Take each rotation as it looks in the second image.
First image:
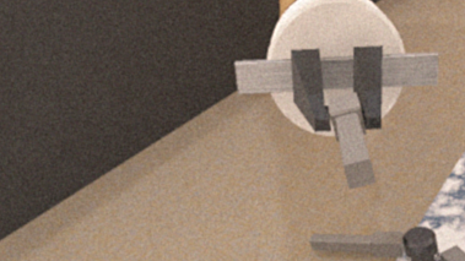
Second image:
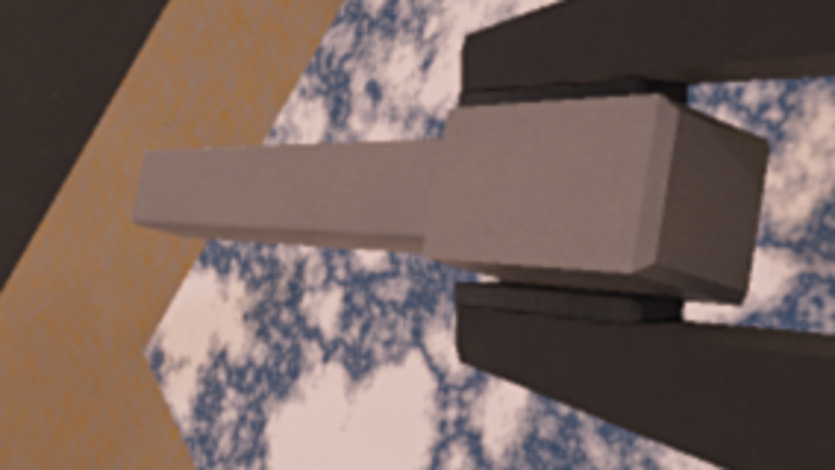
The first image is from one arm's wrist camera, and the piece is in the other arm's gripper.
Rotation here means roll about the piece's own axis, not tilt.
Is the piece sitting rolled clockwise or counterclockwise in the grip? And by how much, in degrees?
12° clockwise
